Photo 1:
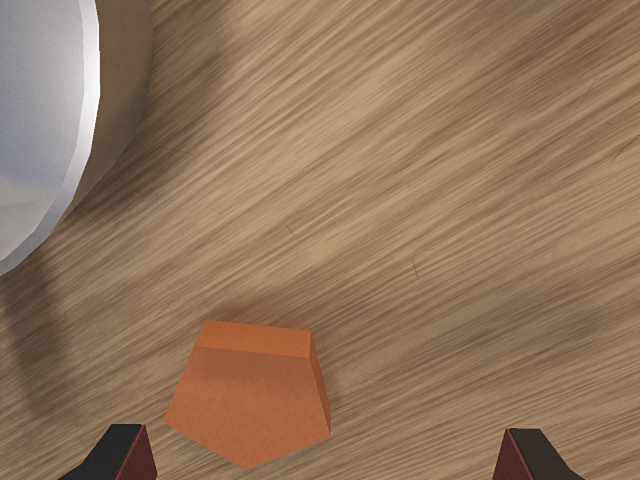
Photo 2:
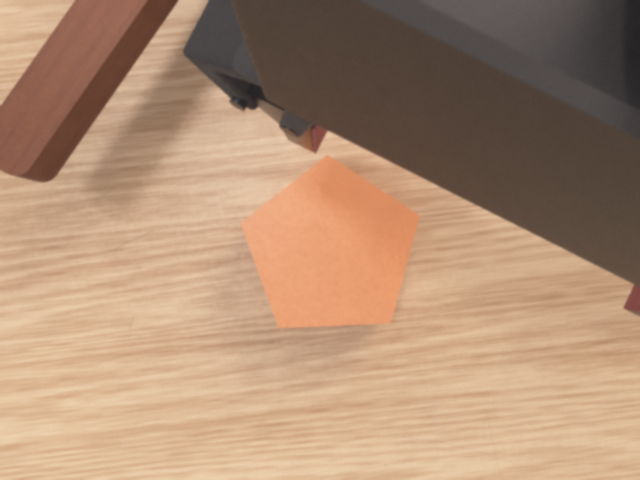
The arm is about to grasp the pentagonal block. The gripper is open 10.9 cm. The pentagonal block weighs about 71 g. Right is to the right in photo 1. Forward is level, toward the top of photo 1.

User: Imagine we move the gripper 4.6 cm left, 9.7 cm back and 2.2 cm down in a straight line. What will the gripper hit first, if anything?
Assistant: Nothing
